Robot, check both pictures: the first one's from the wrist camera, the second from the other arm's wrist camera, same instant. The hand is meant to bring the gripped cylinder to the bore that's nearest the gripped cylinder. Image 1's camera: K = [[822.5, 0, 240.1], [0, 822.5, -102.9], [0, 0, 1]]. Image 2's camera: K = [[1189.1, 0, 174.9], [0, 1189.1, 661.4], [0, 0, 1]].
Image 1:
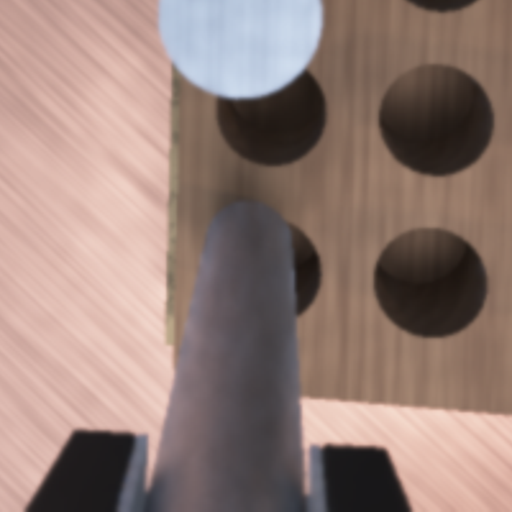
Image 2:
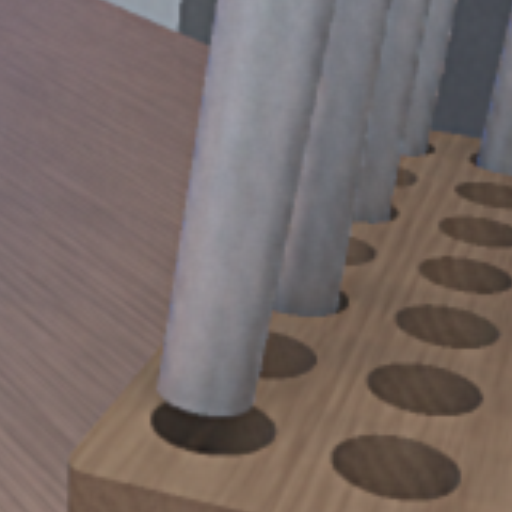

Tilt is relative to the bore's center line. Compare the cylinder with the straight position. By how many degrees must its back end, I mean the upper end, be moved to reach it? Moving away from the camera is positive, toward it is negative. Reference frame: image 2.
-3°
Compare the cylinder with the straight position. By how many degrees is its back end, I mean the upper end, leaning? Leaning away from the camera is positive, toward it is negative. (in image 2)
+3°
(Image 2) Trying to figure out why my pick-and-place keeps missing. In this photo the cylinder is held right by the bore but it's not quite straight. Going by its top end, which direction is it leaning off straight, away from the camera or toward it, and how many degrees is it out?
Away from the camera, 3°
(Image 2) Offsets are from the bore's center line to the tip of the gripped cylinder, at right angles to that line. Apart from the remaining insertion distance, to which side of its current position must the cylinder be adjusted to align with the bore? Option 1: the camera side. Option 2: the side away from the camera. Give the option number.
1
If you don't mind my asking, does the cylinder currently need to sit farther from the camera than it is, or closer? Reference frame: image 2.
closer
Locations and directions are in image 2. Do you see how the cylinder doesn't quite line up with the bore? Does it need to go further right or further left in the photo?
It needs to go further right.
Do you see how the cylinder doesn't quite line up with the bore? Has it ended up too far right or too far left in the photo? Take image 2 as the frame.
It's ended up too far left.
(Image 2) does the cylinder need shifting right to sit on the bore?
yes
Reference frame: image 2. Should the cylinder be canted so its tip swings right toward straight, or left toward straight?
Right
